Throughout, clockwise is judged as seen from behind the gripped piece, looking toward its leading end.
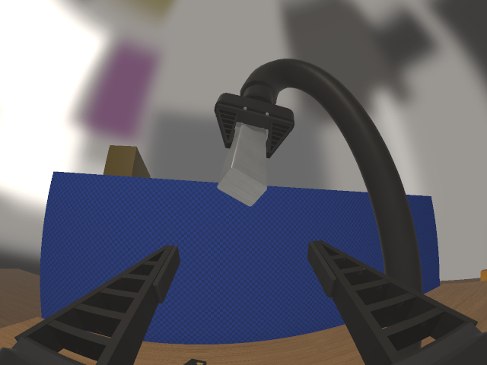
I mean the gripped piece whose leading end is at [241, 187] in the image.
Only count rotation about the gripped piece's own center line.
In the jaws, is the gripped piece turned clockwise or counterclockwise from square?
Counterclockwise
